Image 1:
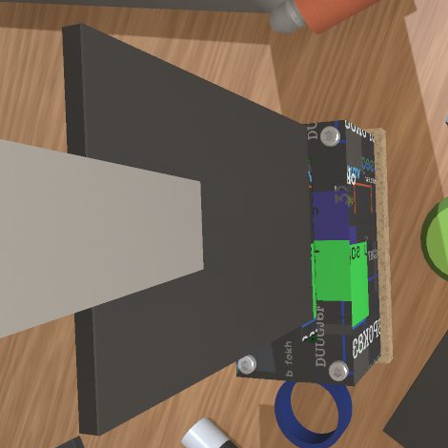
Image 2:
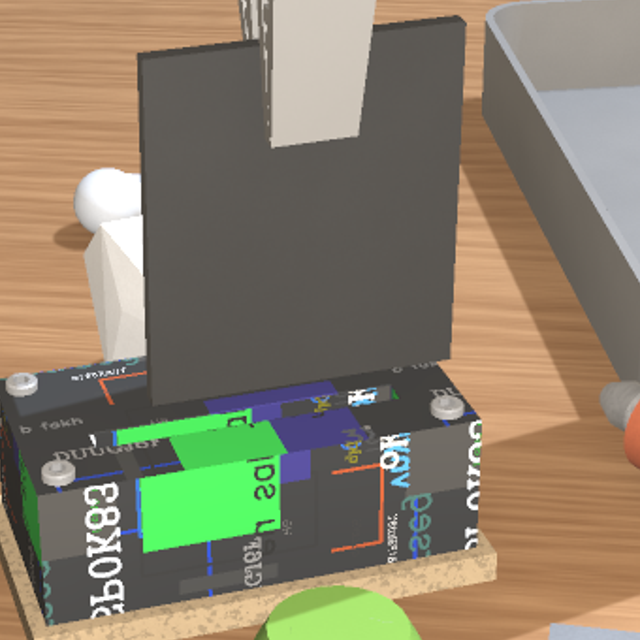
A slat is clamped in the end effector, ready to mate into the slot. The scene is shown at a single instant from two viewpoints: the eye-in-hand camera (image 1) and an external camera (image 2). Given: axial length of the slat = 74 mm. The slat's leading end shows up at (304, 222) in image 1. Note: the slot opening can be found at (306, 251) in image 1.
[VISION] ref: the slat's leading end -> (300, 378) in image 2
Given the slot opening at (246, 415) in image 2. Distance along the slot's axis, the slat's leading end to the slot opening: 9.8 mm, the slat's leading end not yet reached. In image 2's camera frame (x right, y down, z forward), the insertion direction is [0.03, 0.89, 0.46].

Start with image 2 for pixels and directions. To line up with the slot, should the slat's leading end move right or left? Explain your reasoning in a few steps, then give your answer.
Leading end at (300, 378), slot at (246, 415)
Gap along the axis ≈ 9.8 mm
Pushed straight in, it lands at (300, 419)
Its miss has a component of 54.3 px right
Scale that way ≈ 4.82 px/mm
Offset = 54.3 / 4.82 = 11.3 mm
=> left

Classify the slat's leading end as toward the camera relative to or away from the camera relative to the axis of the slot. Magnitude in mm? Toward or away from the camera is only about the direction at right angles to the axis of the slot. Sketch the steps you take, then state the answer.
Image 2: leading end at (300, 378), slot at (246, 415)
Image 1: leading end at (304, 222), slot at (306, 251)
Let g be the gap along the axis, d the offset away from image 2's camera, and s the offset to the right in image 2
s ≈ 11.3 mm
In image 2 it looks 7.4 mm out along the axis: 0.86 g + 0.51 d - 0.01 s = 7.4
In image 1 it looks -1.2 mm out along the axis: 0.47 g + 0.79 d - 0.4 s = -1.2
Solving: g = 9.6 mm, d = -1.5 mm
=> toward, 1.5 mm

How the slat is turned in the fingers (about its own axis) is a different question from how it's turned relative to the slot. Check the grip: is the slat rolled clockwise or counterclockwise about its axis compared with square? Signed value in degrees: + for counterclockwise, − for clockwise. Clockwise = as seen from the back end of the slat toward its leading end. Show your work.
Across its leading end, its midline runs from (149, 402) to (446, 355)
Square in the fingers, that would run from (149, 400) to (447, 356)
So it's rolled about 1° counterclockwise
=> 1
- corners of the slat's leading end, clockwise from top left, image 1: (295, 127), (306, 126), (313, 318), (302, 318)
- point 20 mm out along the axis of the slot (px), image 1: (275, 256)
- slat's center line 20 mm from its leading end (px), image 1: (271, 224)
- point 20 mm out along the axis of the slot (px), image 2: (244, 331)
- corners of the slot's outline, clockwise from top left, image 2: (89, 433), (390, 384), (400, 397), (95, 448)
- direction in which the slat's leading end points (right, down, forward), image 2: [0.02, 0.88, 0.47]
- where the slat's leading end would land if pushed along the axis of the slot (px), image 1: (318, 222)
